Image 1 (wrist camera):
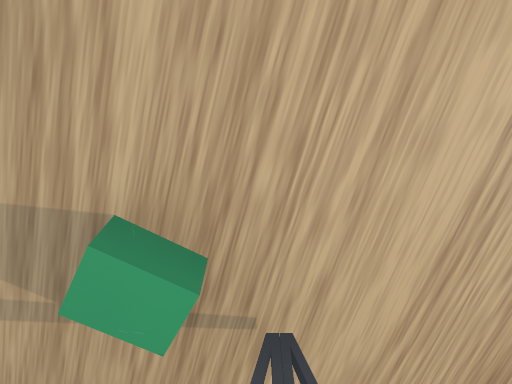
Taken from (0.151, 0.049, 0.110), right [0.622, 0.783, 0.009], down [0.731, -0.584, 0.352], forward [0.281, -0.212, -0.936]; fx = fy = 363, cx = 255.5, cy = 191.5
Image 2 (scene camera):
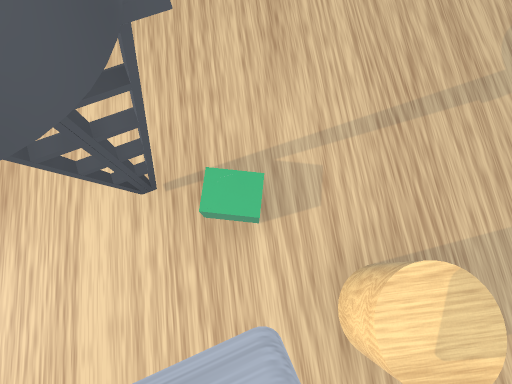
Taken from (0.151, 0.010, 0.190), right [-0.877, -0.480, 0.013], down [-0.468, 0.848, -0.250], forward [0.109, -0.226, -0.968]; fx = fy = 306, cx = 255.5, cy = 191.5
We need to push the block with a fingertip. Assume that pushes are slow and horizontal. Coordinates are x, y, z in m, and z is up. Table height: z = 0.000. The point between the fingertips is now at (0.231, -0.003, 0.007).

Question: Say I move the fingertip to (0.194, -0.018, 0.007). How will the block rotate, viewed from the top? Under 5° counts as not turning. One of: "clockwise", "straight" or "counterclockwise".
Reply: straight

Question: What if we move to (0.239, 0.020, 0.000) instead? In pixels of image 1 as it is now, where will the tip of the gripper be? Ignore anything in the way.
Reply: (339, 307)

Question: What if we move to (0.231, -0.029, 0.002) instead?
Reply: (224, 362)

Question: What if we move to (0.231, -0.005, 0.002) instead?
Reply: (273, 332)
